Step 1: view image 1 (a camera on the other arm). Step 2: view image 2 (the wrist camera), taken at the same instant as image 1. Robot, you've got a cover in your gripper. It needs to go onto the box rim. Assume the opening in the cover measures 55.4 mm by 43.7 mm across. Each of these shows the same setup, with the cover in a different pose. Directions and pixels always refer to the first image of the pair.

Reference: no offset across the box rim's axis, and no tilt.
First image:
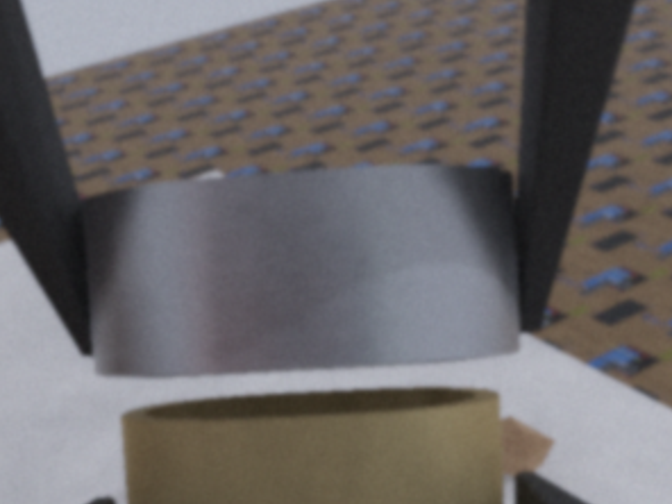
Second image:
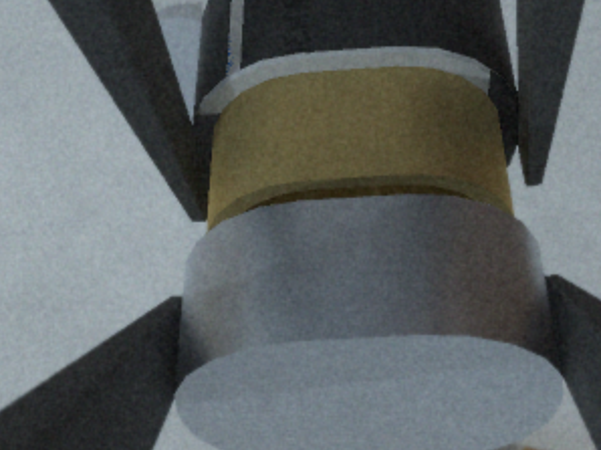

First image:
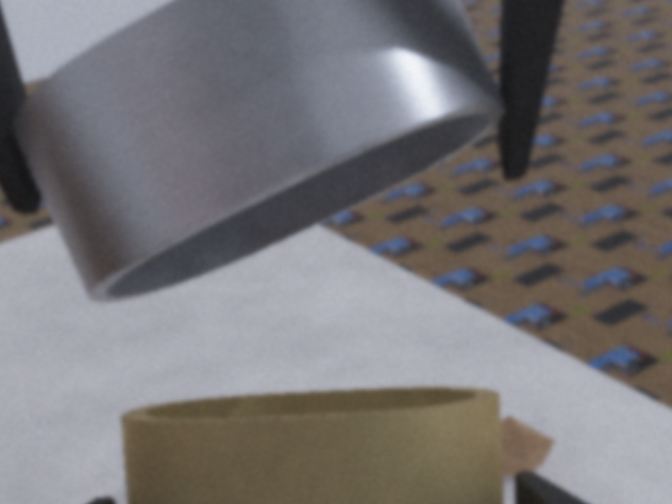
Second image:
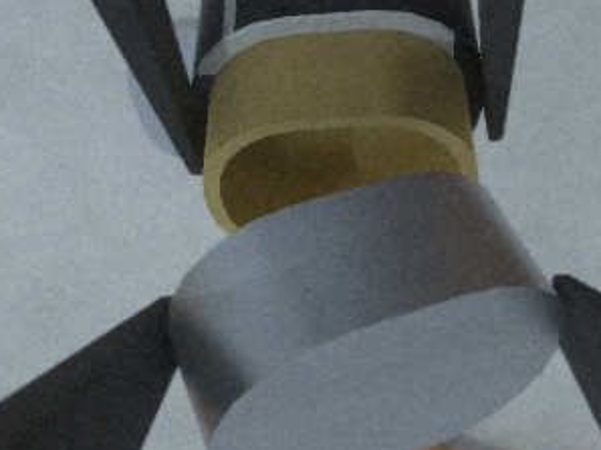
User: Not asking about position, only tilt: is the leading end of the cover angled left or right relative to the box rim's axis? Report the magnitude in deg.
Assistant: Right, 21 degrees
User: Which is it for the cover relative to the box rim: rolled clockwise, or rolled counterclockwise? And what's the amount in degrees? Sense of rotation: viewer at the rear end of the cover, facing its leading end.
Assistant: Clockwise, 7 degrees
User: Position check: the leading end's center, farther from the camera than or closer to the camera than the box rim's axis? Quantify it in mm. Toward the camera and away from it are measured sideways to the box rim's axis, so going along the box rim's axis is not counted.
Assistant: Closer, 8 mm
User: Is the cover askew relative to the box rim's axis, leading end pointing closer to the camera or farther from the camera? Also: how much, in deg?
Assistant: Closer, 3 degrees
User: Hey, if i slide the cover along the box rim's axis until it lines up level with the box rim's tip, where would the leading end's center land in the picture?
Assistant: [308, 407]

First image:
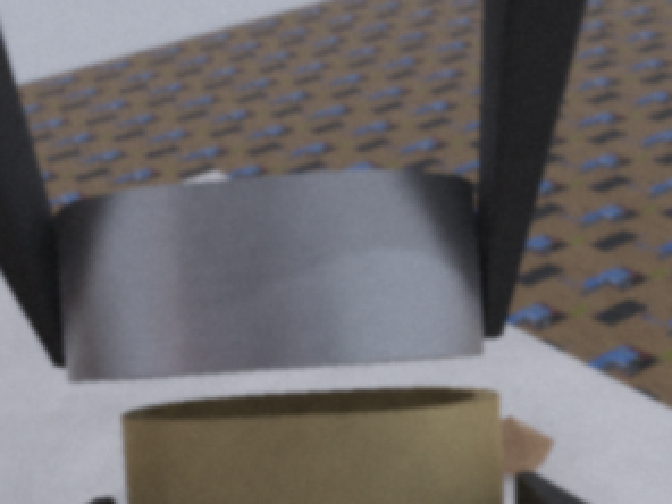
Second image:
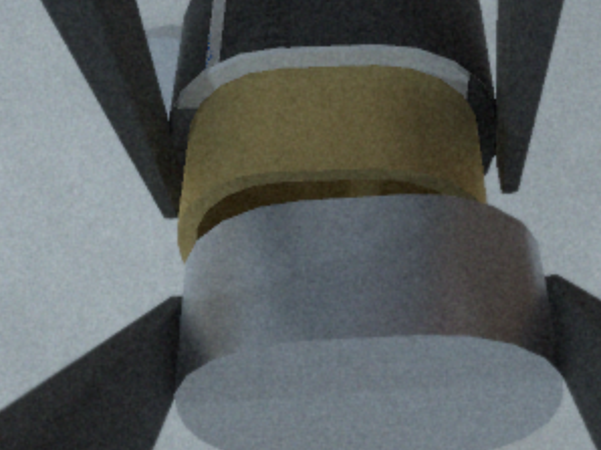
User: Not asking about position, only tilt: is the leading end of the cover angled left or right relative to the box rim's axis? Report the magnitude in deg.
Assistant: Right, 1 degree
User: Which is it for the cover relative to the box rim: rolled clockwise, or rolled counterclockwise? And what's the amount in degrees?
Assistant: Counterclockwise, 2 degrees
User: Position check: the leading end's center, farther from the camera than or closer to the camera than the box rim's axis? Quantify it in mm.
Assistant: Farther, 3 mm
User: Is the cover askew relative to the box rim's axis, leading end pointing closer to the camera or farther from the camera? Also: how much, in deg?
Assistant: Closer, 3 degrees
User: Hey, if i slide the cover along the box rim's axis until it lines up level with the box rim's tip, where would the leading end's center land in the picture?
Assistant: [279, 402]

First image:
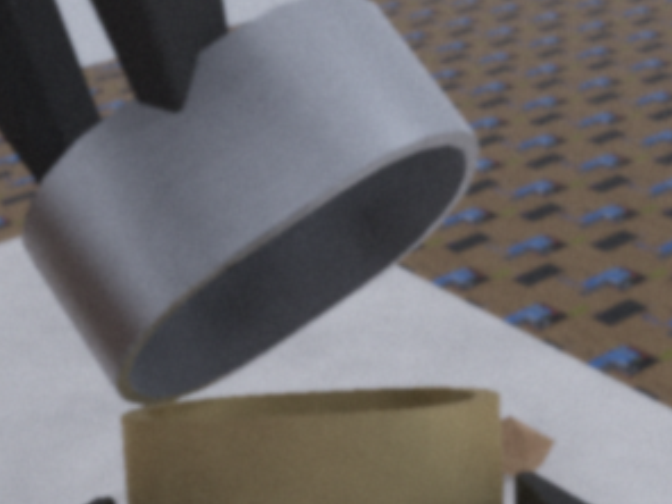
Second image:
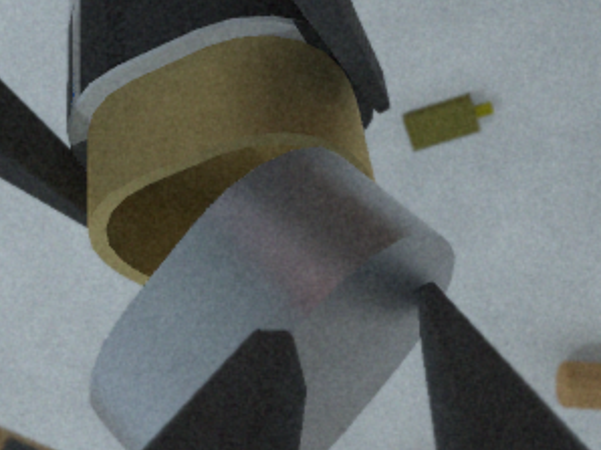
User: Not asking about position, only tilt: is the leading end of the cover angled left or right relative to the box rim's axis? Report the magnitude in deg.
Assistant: Right, 31 degrees
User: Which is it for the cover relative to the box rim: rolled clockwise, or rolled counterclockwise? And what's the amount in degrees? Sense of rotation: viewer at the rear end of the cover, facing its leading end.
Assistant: Counterclockwise, 5 degrees
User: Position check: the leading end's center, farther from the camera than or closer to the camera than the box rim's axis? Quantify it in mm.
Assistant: Closer, 4 mm
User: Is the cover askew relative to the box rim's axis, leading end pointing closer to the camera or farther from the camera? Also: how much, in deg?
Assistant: Closer, 17 degrees
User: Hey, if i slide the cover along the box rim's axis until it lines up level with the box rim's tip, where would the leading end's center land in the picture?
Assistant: [308, 404]

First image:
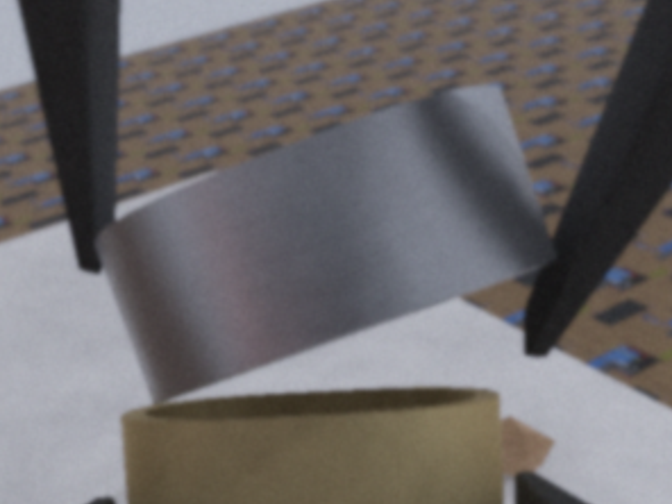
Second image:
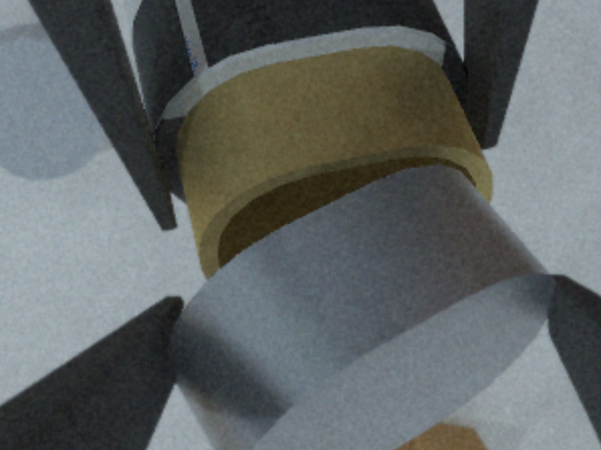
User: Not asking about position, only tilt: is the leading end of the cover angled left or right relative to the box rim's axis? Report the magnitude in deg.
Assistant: Right, 16 degrees
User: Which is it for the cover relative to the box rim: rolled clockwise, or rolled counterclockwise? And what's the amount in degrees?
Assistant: 0 degrees
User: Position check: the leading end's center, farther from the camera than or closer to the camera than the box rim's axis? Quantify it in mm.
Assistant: 0 mm
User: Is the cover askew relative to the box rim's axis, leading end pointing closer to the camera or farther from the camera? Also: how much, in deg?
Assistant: Closer, 1 degree
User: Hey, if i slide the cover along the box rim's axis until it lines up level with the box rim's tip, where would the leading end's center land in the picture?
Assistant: [356, 399]
